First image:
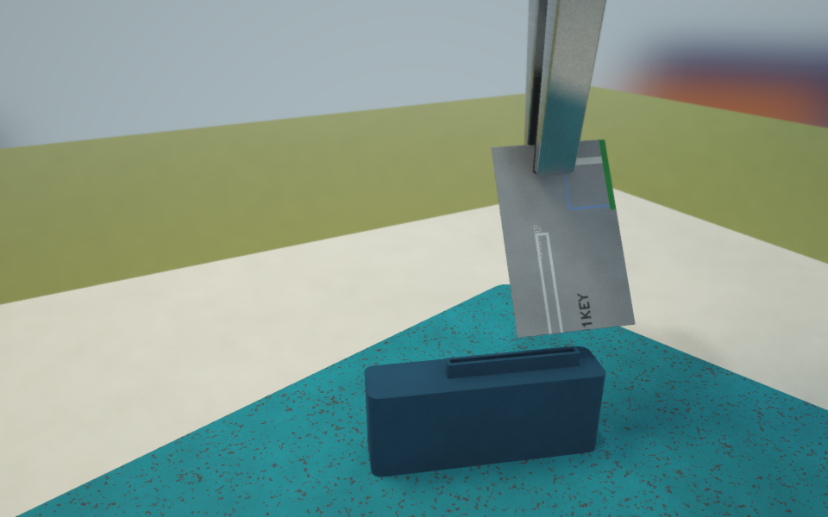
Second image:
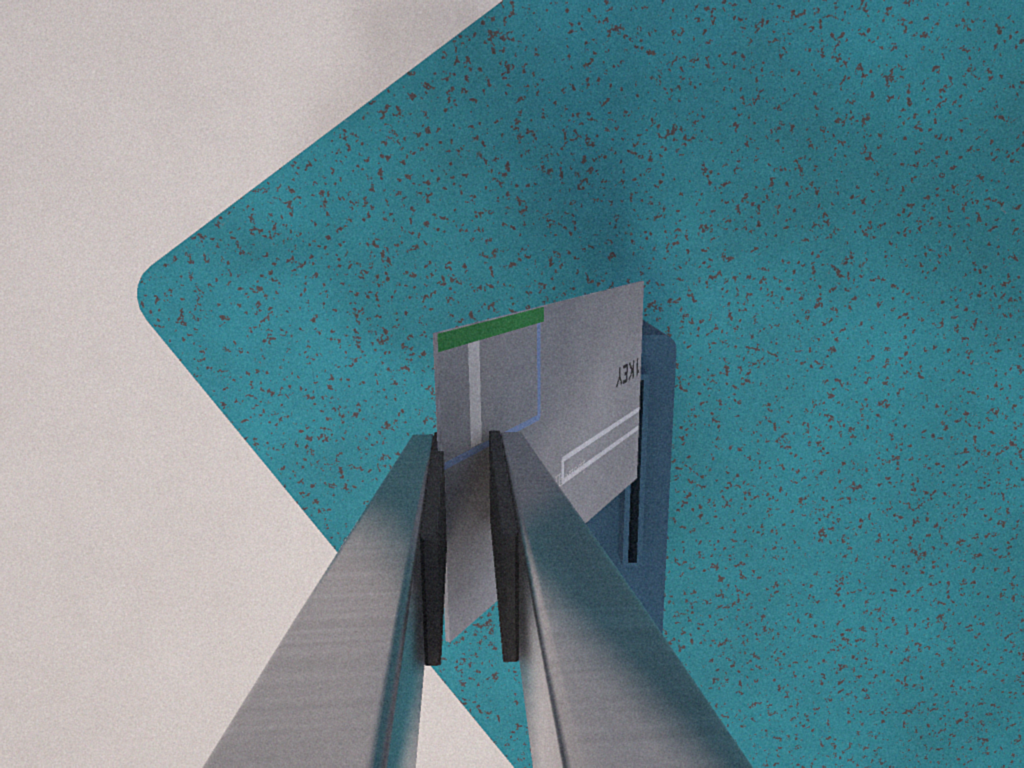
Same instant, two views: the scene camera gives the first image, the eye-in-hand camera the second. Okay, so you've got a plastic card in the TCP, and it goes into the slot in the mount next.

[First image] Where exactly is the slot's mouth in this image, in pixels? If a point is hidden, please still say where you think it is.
[513, 355]
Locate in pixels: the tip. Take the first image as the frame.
[577, 331]
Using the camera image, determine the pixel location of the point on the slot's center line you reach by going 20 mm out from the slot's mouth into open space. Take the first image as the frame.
[516, 315]
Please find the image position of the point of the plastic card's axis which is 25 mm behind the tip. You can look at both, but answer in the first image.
[568, 274]
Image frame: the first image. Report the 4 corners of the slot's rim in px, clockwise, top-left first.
[449, 359], [573, 348], [575, 351], [450, 363]
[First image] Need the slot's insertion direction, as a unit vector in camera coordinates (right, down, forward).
[0.01, 0.91, 0.41]
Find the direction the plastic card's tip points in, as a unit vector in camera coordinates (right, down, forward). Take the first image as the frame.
[0.11, 0.98, -0.15]
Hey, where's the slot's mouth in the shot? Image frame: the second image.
[635, 474]
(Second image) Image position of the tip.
[638, 382]
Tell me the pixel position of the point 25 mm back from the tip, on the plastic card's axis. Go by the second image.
[599, 405]
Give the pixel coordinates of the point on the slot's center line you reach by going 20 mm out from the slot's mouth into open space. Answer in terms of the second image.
[650, 501]
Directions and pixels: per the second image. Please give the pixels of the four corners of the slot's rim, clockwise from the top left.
[634, 379], [644, 379], [636, 562], [627, 563]
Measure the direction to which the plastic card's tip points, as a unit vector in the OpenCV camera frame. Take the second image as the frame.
[0.53, -0.22, 0.82]
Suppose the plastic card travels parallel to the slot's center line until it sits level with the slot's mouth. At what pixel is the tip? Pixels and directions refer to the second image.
[632, 376]
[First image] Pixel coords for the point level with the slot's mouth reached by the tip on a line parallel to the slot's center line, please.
[575, 347]
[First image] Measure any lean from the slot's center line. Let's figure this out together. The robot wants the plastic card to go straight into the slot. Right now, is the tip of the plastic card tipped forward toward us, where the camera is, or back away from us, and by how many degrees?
Forward toward us, 30 degrees.
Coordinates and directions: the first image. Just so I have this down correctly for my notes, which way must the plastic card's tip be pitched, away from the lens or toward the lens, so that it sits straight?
Away
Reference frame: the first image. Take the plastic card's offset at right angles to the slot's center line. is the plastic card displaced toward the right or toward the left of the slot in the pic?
toward the right
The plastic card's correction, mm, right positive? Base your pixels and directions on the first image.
-26 mm
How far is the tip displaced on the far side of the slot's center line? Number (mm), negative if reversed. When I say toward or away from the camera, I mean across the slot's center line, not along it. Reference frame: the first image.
13
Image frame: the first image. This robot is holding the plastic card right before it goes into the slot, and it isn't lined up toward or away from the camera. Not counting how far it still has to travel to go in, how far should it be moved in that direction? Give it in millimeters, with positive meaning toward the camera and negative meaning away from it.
+13 mm
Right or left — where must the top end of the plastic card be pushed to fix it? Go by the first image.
It must be pushed to the right.
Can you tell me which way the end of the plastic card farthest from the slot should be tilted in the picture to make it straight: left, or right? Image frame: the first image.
Right
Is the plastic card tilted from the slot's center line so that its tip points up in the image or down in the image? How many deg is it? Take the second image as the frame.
2 deg up
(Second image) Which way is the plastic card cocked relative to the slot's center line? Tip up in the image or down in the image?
Up
